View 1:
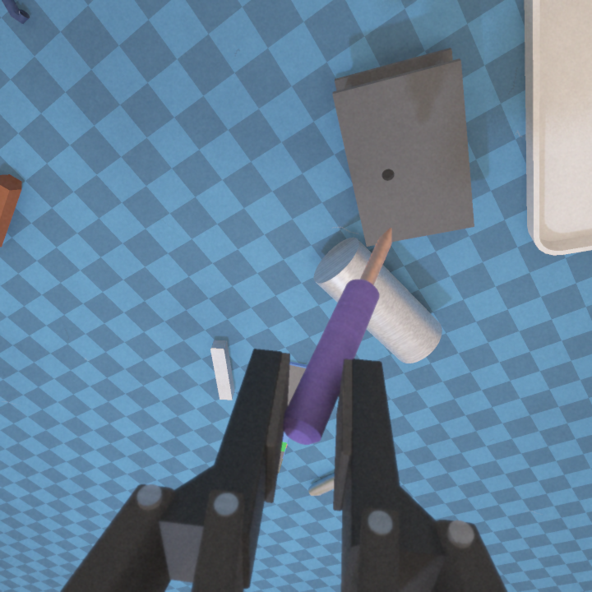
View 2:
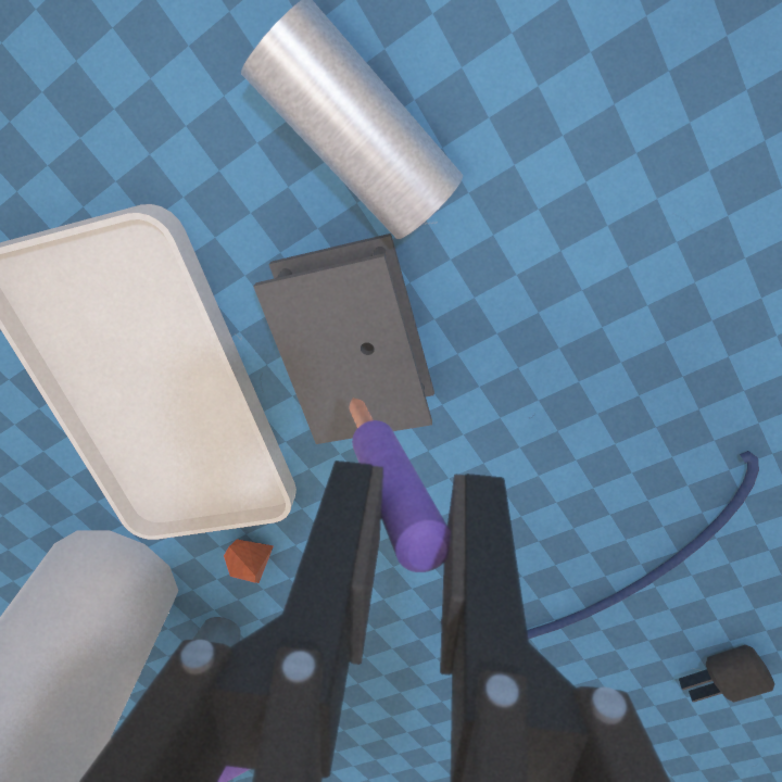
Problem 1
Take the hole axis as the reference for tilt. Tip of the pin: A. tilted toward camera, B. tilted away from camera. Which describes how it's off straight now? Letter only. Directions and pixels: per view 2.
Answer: B

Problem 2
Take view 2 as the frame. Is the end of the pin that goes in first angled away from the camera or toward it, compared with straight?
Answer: away

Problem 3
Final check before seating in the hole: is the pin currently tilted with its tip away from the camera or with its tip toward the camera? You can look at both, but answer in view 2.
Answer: It is tilted with its tip 17° away from the camera.

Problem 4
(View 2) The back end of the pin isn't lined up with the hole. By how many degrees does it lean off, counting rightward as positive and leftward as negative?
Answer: +14°

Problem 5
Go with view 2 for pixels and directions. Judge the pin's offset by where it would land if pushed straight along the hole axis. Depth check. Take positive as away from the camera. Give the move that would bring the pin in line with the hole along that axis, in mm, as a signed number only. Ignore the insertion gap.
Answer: +4

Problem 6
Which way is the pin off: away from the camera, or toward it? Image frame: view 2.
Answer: toward

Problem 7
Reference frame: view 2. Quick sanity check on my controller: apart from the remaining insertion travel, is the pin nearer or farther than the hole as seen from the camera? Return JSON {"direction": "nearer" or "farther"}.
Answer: {"direction": "nearer"}
